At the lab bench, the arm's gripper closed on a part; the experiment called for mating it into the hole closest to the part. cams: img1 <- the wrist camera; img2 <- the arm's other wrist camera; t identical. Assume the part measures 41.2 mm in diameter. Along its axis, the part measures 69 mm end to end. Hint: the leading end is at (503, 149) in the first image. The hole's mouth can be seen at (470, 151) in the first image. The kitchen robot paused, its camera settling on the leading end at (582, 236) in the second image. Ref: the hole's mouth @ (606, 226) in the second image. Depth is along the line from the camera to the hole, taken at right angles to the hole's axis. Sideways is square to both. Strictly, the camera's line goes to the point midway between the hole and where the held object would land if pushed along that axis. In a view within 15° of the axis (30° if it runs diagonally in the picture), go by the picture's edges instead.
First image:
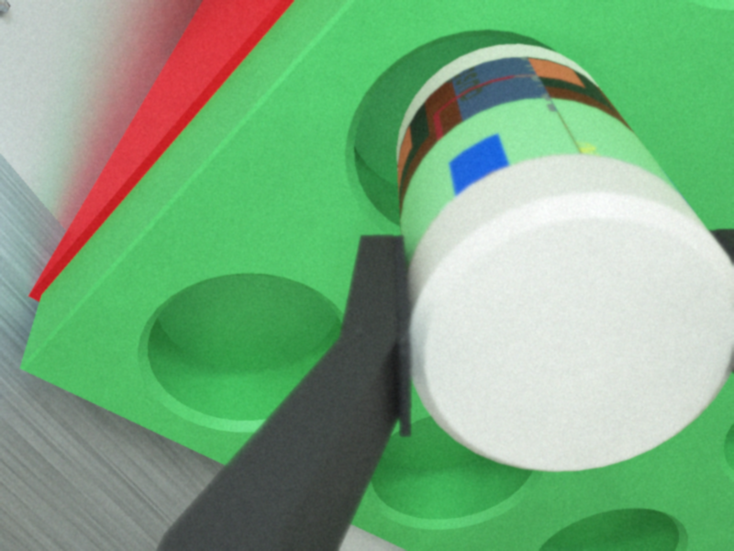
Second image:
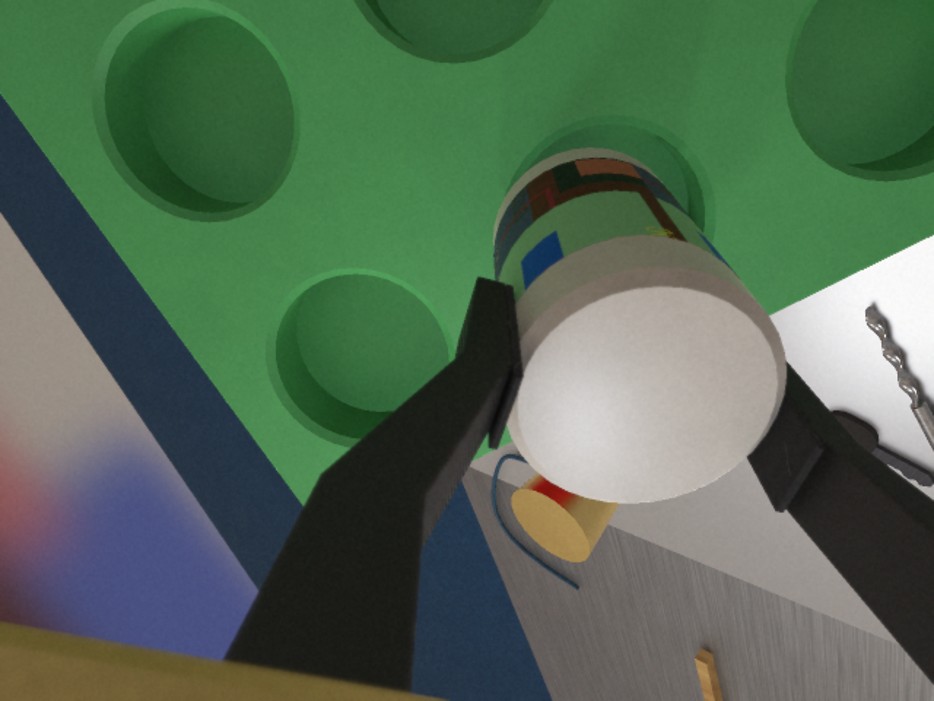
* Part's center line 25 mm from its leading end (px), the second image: (599, 281)
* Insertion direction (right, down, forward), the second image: [0.08, -0.33, 0.94]
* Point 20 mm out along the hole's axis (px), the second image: (616, 243)
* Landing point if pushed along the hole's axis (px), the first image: (497, 136)
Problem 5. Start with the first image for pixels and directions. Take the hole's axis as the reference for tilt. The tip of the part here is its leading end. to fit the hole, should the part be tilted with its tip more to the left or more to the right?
left
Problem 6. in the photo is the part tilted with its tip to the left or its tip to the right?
right
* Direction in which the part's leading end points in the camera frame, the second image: [0.01, -0.49, 0.87]
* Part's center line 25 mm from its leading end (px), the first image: (523, 204)
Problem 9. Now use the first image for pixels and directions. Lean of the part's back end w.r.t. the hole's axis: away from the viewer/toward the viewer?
Toward
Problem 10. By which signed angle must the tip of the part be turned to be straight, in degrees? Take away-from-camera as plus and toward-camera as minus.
-10.6°
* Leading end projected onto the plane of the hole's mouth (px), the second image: (581, 232)
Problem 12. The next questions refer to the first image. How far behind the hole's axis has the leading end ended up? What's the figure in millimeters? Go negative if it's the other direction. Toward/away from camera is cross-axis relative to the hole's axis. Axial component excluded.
0
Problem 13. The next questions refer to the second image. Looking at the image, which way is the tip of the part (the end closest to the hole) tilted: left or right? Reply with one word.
left
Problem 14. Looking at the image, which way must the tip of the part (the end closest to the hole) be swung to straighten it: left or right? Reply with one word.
right
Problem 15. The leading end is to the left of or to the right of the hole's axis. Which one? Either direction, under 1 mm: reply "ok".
Left
